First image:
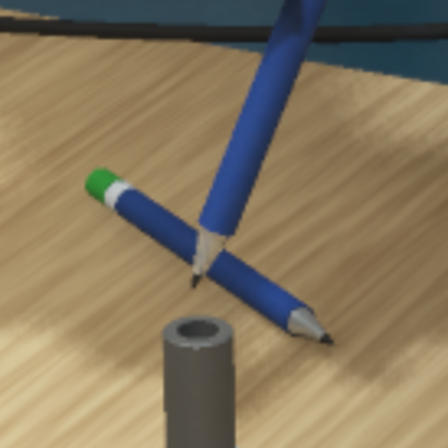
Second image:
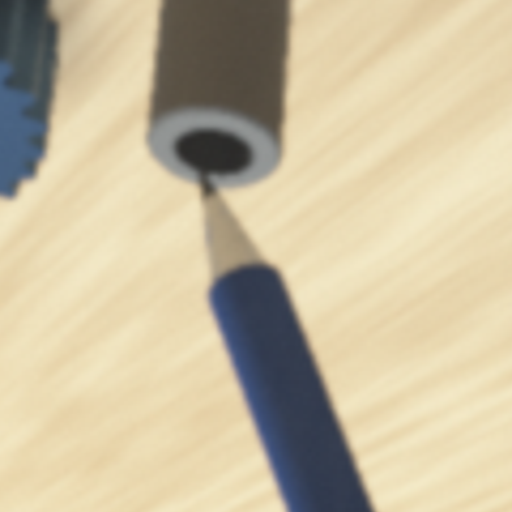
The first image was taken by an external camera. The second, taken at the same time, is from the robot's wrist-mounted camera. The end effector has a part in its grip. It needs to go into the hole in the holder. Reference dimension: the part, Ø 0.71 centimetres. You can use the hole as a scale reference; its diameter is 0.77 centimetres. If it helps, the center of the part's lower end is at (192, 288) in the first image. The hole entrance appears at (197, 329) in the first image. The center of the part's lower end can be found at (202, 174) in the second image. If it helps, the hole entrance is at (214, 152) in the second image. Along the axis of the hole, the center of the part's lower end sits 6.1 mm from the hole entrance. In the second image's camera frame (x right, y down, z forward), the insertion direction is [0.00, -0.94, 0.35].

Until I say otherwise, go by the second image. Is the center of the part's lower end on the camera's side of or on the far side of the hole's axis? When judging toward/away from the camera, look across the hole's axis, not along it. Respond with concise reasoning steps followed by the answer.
The second image: leading end at (202, 174), hole at (214, 152)
The first image: leading end at (192, 288), hole at (197, 329)
Let g be the gap along the axis, d the offset away from the second image's camera, and s the offset to the right in the second image
s ≈ -0.9 mm
In the second image it looks 2.1 mm out along the axis: 0.82 g + 0.57 d = 2.1
In the first image it looks 7.6 mm out along the axis: 0.9 g - 0.43 d - 0.01 s = 7.6
Solving: g = 6.0 mm, d = -5.0 mm
=> camera's side
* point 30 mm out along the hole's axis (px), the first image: (194, 178)
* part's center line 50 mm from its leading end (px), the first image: (290, 40)
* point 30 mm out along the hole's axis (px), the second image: (190, 436)
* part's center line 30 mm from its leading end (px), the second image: (309, 455)
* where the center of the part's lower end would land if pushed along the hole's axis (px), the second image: (206, 119)
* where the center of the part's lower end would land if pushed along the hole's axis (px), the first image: (193, 318)
